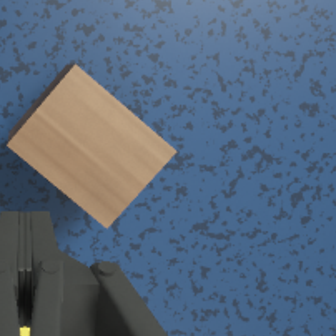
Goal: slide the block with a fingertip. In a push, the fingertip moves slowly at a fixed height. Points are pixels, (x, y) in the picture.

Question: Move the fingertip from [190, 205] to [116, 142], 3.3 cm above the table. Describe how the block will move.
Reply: It slides, and turns counterclockwise by about 25° (seen from above).
